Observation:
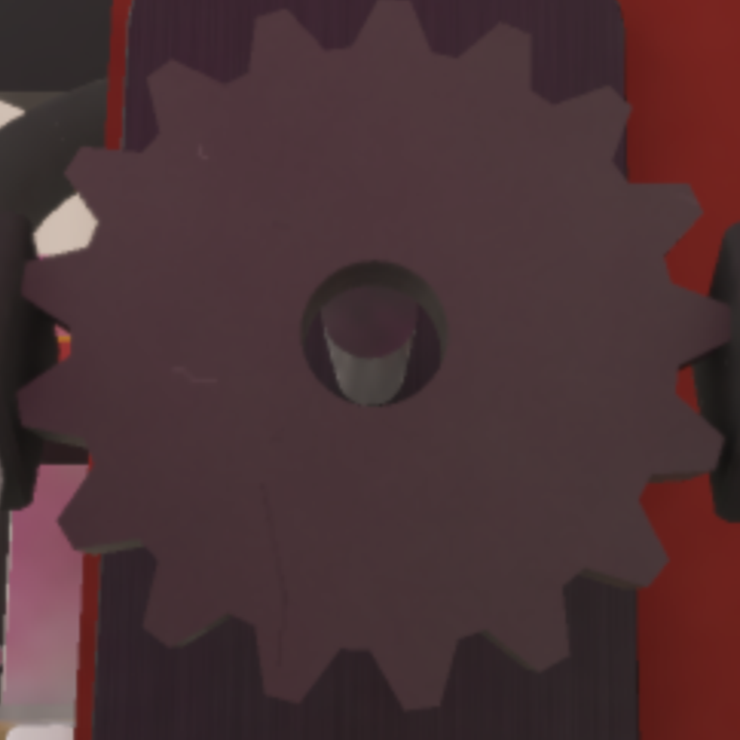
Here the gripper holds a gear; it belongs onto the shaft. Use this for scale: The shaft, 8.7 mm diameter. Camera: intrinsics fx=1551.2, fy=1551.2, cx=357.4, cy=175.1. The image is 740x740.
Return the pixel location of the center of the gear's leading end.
x=372, y=352

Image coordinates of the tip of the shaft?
x=369, y=310

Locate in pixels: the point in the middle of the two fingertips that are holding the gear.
x=375, y=290

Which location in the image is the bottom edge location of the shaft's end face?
x=369, y=358

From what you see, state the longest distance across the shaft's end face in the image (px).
97 px

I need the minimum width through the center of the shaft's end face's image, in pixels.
96 px

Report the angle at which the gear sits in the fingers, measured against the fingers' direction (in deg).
62°

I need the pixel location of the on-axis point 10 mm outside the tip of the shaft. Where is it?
x=369, y=294

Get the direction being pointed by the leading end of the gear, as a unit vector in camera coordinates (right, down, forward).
[-0.01, 0.27, 0.96]

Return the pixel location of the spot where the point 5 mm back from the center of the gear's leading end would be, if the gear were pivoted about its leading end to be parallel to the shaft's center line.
x=372, y=346

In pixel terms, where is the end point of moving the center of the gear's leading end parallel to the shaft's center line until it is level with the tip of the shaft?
x=372, y=367

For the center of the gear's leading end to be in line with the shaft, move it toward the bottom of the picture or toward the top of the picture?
Up

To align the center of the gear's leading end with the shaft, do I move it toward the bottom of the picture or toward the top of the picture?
Up

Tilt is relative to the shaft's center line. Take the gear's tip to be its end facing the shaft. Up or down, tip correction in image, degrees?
Up 3°

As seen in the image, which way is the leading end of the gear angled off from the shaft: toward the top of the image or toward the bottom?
bottom
